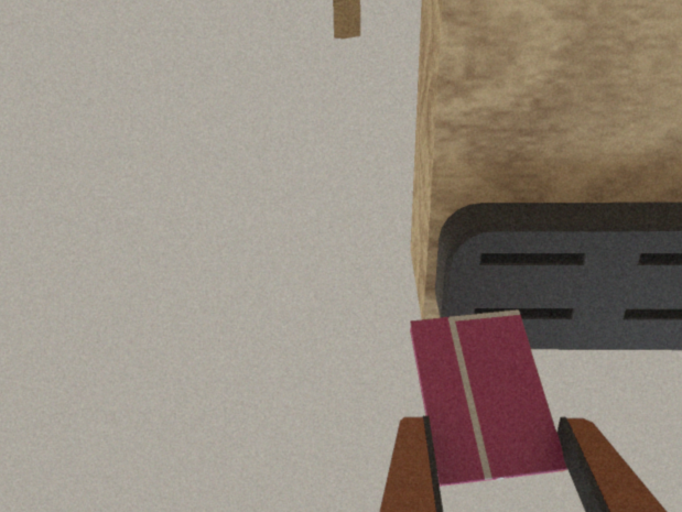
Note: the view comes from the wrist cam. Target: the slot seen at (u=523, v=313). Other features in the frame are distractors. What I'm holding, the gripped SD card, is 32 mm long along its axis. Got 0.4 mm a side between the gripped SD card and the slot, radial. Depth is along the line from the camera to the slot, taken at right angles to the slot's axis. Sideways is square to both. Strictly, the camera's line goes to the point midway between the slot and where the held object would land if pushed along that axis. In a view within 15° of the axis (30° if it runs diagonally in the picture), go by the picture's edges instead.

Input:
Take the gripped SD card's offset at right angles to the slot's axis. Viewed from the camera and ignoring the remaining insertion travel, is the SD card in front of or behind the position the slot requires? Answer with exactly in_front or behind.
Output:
in_front
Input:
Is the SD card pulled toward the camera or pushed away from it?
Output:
pulled
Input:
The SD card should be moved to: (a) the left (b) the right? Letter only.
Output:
b
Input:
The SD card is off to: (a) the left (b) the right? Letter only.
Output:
a
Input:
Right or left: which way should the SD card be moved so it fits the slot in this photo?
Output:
right
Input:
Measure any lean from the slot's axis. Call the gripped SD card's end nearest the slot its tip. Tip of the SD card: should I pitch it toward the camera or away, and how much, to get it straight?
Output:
Away, 30°
